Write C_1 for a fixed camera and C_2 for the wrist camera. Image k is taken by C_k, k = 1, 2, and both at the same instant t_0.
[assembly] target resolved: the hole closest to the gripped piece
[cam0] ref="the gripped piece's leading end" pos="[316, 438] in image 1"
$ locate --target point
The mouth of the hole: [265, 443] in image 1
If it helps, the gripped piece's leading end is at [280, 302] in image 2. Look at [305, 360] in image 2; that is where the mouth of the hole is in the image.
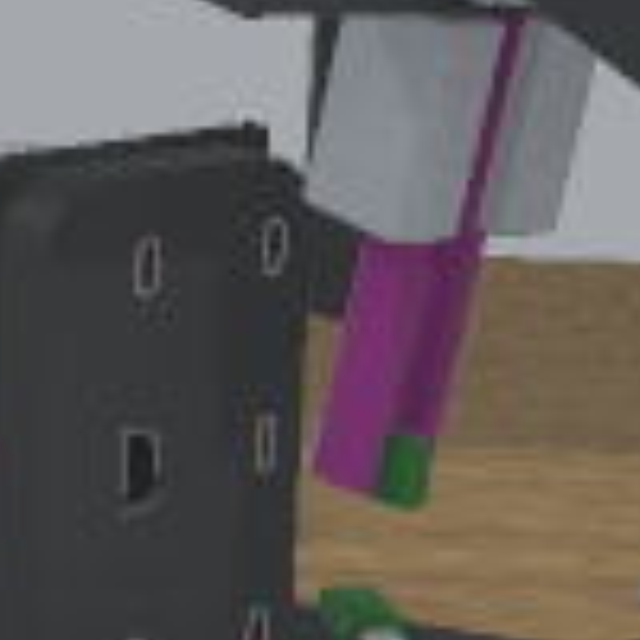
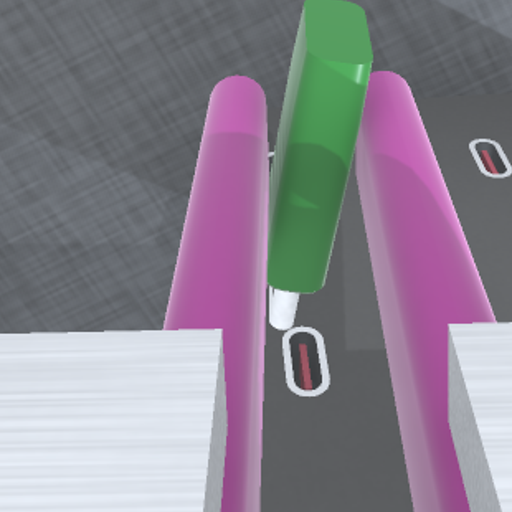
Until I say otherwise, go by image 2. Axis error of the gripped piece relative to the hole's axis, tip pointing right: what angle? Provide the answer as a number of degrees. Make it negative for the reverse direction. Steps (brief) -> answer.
Tip at [280, 302]
30 mm back along its center line: [332, 51]
If it were straight, that would be at [272, 43]
The difference has a component of 59.8 px right
At about 10.75 px/mm, that's 59.8 / 10.75 = 5.6 mm
Its back end leans asin(5.6 / 30) = 11° that way, so its tip points left
Answer: -11
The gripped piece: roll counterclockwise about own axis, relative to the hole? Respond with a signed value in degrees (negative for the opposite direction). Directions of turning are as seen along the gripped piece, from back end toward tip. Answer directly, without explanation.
-4
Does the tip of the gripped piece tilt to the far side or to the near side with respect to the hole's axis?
far side
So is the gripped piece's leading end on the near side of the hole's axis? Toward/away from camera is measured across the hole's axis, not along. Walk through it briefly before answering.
Image 2: tip at [280, 302], hole at [305, 360]
Image 1: tip at [316, 438], hole at [265, 443]
Let g be the gap along the axis, d the offset away from image 2's camera, and s the offset to the right in image 2
s ≈ -2.5 mm
In image 2 it looks 5.6 mm out along the axis: 0.73 g + 0.69 d + 0.01 s = 5.6
In image 1 it looks -3.8 mm across the axis (down is positive): 0.95 d + 0.3 s = -3.8
Solving: g = 10.7 mm, d = -3.2 mm
Answer: yes
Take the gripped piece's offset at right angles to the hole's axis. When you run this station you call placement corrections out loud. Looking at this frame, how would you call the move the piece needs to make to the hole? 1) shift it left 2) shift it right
2
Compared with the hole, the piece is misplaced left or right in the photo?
Left
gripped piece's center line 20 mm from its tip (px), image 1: [376, 461]
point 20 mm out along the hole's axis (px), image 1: [339, 467]
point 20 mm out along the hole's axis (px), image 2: [301, 209]
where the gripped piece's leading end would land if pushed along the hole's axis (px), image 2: [283, 382]
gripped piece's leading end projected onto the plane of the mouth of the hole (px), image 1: [276, 426]
